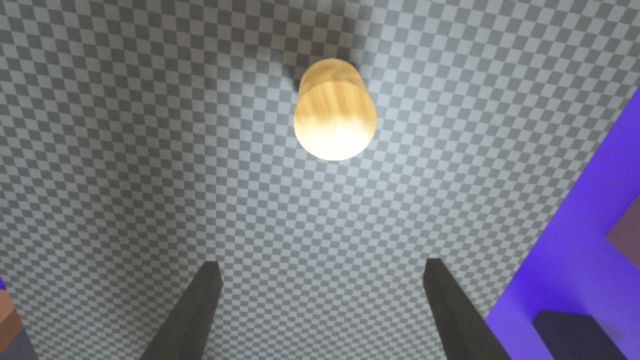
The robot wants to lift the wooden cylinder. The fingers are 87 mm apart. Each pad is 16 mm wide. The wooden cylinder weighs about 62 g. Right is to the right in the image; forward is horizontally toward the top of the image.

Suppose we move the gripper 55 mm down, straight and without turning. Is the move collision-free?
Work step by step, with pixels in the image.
Path of the gripper's tip: [322, 271] to [321, 199]
Height above the table: 134 mm to 79 mm
Nothing is in the way.
Answer: Yes.

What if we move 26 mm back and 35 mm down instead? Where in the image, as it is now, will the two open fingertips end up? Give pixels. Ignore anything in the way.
[243, 258] and [399, 256]

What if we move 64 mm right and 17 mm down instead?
[366, 245] and [550, 243]

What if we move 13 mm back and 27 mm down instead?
[237, 250] and [404, 248]

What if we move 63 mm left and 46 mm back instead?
[108, 339] and [282, 337]
